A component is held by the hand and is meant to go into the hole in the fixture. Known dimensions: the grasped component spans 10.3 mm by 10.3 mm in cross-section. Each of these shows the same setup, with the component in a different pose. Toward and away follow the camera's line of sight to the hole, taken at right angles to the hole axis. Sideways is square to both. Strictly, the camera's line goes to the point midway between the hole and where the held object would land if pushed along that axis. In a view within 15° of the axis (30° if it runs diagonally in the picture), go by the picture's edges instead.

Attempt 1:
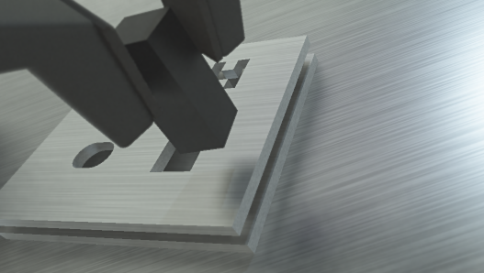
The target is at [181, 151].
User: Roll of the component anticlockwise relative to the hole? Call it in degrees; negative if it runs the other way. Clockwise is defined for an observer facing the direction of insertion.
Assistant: 6
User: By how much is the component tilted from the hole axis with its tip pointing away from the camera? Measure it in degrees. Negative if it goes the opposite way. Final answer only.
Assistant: 0
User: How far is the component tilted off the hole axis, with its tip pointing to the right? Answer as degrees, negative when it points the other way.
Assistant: 0
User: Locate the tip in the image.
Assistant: [209, 131]

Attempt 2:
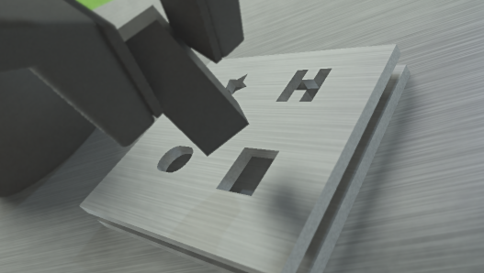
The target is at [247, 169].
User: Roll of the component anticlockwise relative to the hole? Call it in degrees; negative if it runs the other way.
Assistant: -35
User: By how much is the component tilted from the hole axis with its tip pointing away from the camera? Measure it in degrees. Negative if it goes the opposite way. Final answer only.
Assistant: 1
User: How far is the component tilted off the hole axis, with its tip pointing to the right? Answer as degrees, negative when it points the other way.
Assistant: 3
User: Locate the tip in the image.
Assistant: [223, 127]

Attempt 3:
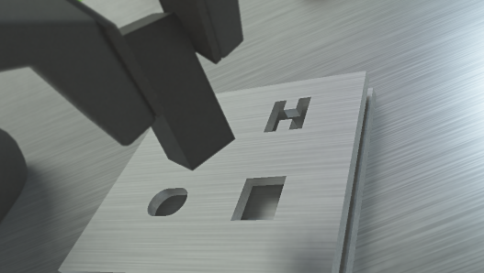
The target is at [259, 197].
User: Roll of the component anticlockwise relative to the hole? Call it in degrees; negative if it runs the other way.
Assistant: -26
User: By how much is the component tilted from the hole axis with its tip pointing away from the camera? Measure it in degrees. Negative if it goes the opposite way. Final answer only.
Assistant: -10
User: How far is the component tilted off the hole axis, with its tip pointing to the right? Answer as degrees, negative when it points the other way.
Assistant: -11
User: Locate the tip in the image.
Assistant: [201, 149]

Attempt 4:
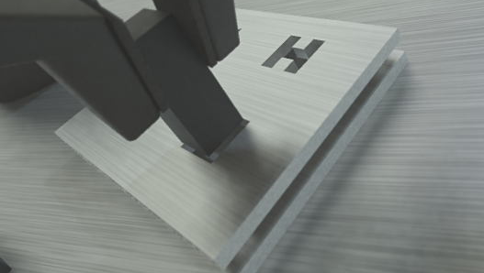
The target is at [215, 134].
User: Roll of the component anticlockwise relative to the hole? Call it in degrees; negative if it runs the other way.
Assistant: 0
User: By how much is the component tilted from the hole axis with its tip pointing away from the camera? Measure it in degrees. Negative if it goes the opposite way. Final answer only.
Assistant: 0
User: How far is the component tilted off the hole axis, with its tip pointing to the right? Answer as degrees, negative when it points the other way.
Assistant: 0
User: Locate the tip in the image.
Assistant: [212, 131]
